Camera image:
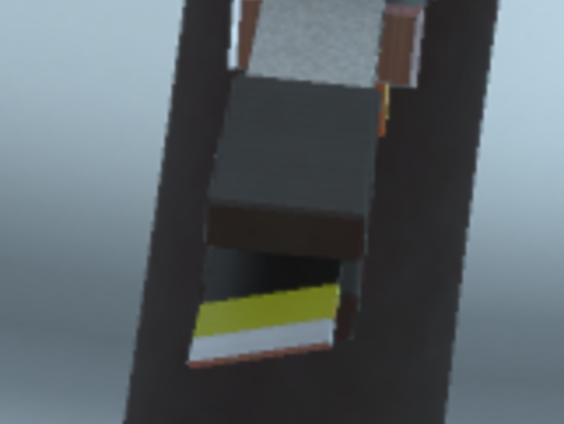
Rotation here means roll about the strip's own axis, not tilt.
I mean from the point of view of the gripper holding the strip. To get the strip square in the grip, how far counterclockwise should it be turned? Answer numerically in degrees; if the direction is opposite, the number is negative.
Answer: 18
